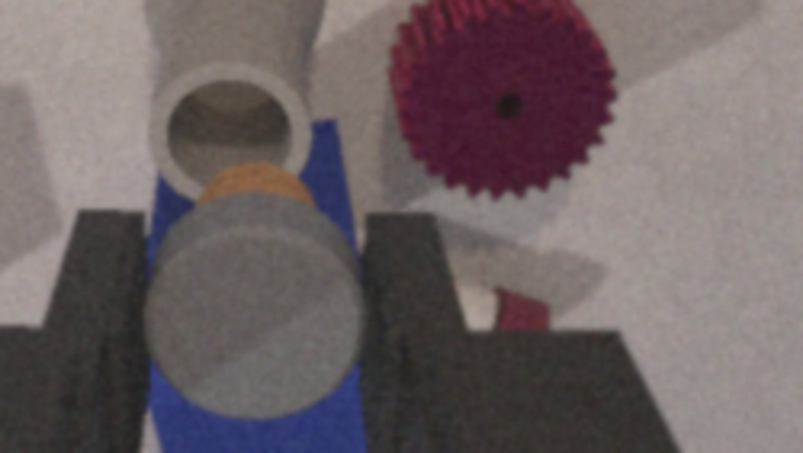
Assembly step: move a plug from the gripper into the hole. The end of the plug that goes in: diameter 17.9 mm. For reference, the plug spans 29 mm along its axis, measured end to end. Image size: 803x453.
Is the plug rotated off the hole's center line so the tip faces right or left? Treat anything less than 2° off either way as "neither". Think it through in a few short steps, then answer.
Tip at (255, 217)
20 mm back along its center line: (255, 291)
If it were straight, that would be at (256, 304)
The difference has a component of 1.2 px left
At about 8.47 px/mm, that's 1.2 / 8.47 = 0.1 mm
Its back end leans asin(0.1 / 20) = 0° that way
Answer: neither
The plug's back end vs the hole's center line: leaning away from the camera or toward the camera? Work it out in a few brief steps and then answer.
If it were straight, the plug would be seen about 31° from end-on
It's seen about 26° from end-on
Its back end leans 31 - 26 = 5° toward the camera, so its tip points away from the camera
Answer: Toward
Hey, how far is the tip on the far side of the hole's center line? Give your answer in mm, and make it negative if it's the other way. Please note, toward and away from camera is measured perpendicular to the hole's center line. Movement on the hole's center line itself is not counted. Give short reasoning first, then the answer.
Tip at (255, 217), hole at (229, 137)
Gap along the axis ≈ 21.8 mm
Pushed straight in, it lands at (255, 142)
Its miss has a component of 4.7 px away from the camera
Scale that way ≈ 6.01 px/mm
Offset = 4.7 / 6.01 = 0.8 mm
Answer: +0.8
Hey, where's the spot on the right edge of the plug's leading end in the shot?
(316, 218)
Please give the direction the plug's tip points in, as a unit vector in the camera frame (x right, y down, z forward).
[0.01, -0.37, 0.93]
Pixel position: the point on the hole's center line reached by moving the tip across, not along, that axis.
(226, 212)
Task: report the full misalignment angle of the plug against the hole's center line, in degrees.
5°
